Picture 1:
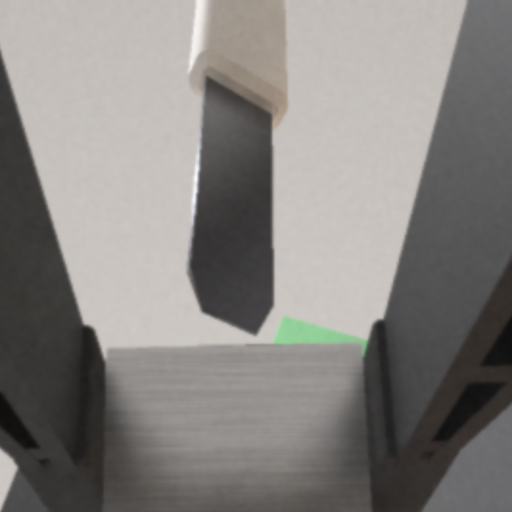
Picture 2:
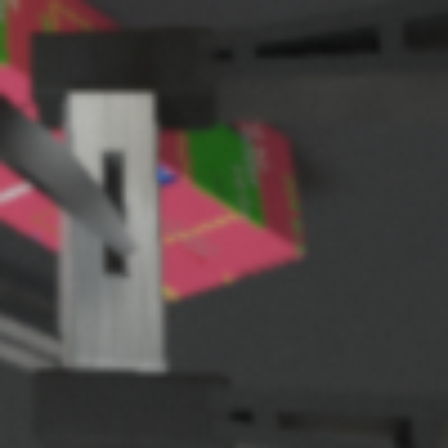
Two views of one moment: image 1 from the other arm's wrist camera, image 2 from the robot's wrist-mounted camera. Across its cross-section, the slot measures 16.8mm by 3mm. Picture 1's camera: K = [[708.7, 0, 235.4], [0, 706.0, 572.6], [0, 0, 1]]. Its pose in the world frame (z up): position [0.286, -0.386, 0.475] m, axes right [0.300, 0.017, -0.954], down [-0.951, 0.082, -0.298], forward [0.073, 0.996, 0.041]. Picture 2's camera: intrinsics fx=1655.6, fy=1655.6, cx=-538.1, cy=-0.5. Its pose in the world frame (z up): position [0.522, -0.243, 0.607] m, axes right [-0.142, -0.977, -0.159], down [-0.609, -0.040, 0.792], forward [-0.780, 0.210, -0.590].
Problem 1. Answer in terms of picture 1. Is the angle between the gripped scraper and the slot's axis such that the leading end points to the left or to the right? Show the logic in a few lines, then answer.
Leading end at [230, 323]
50 mm back along its center line: [236, 144]
If it were straight, that would be at [225, 50]
The difference has a component of 9.6 px to the right
At about 5.63 px/mm, that's 9.6 / 5.63 = 1.7 mm
Its rear end leans asin(1.7 / 50) = 2° that way, so its leading end points to the left
Answer: left

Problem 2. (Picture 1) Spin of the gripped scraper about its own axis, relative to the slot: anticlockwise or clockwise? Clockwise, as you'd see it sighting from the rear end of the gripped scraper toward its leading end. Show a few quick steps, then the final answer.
Across its leading end, its midline runs from [202, 311] to [256, 335]
Matched to the slot, that would run from [199, 323] to [260, 323]
So it's rolled about 28° anticlockwise
Answer: anticlockwise

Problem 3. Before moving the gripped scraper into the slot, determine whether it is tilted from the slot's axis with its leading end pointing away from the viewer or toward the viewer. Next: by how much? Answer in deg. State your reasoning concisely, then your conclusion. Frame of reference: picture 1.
Leading end at [230, 323]
50 mm back along its center line: [236, 144]
If it were straight, that would be at [225, 50]
The difference has a component of 80.3 px away from the viewer
At about 4.78 px/mm, that's 80.3 / 4.78 = 16.8 mm
Its rear end leans asin(16.8 / 50) = 20° that way, so its leading end points toward the viewer
Answer: toward, 20 degrees

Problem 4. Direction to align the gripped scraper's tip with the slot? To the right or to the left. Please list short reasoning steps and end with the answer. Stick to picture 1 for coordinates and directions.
Leading end at [230, 323], slot at [245, 361]
Gap along the axis ≈ 6.4 mm
Pushed straight in, it lands at [230, 362]
Its miss has a component of 14.9 px to the left
Scale that way ≈ 6.63 px/mm
Offset = 14.9 / 6.63 = 2.2 mm
Answer: right

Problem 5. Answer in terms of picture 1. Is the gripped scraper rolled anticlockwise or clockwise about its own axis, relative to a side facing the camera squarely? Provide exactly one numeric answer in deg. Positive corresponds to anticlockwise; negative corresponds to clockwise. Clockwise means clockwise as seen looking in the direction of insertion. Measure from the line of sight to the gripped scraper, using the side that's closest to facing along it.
26
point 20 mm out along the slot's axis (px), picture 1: [243, 244]
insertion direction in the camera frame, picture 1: [0.02, 0.98, -0.20]
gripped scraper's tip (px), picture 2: [117, 218]
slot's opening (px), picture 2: [114, 212]
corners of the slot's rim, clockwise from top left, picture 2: [100, 149], [124, 149], [128, 276], [104, 275]
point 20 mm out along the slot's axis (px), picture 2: [124, 176]
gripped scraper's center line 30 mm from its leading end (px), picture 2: [37, 154]
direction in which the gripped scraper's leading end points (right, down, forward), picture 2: [0.59, 0.34, 0.73]
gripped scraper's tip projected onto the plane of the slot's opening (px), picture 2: [114, 229]

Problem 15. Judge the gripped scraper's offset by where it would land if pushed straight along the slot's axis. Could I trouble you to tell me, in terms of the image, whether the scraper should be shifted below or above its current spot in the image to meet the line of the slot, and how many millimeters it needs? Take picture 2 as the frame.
Above, 2.2 mm

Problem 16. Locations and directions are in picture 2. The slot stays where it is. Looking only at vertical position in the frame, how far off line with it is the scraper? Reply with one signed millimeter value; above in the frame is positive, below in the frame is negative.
-2.2 mm
